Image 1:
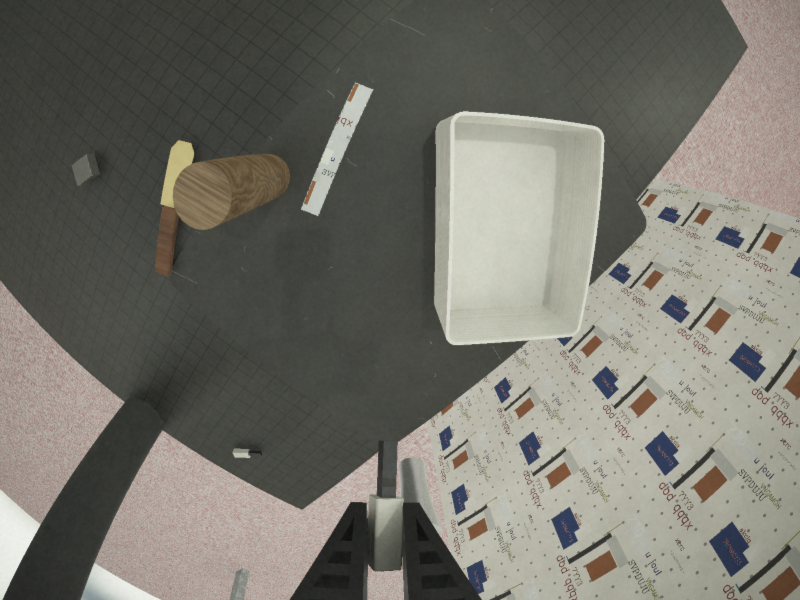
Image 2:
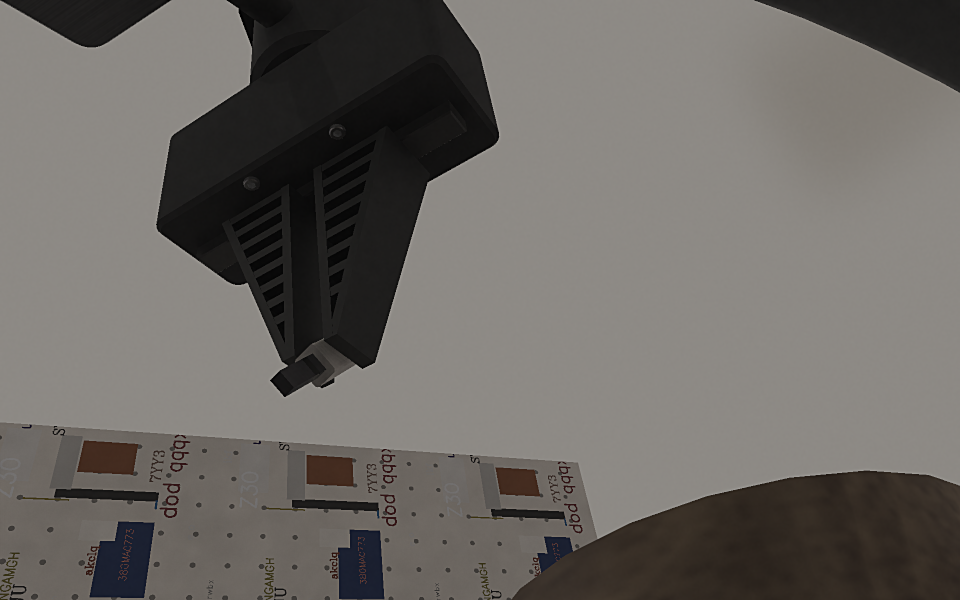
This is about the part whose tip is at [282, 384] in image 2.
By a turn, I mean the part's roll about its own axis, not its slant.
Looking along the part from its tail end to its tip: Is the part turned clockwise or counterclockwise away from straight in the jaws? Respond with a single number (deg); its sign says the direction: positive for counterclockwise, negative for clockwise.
-15.8
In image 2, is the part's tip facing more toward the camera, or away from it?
Toward
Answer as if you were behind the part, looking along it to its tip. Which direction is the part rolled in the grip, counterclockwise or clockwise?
Clockwise
